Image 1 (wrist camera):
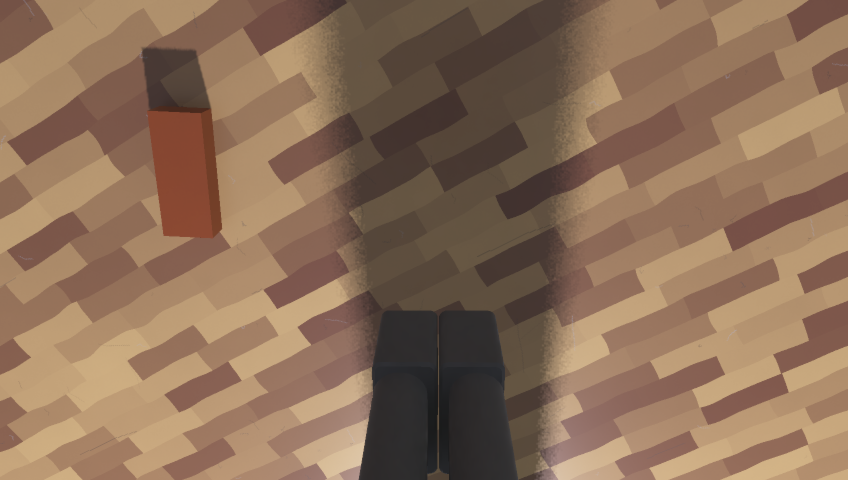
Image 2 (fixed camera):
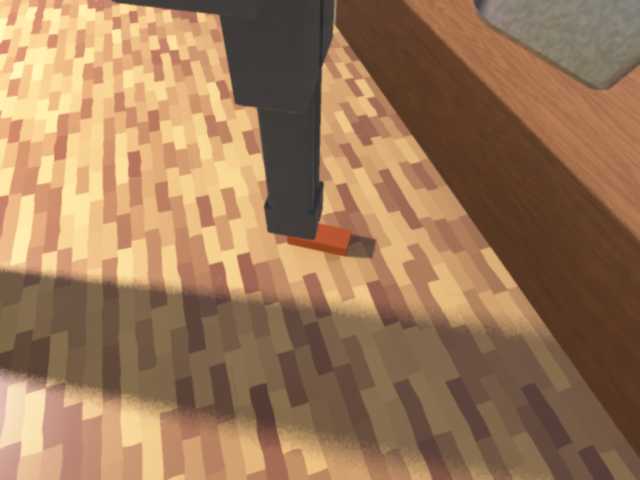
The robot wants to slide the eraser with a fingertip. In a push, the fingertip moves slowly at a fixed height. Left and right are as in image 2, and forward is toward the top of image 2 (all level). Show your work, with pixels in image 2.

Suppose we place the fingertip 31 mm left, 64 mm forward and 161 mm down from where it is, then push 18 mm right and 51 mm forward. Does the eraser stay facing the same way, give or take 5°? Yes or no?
Center of mass: (319, 237)
Path: (268, 280) to (291, 234)
Looking along the push, its line passes 26 mm left of the center of mass.
Pushing on the left turns it clockwise.
Answer: No
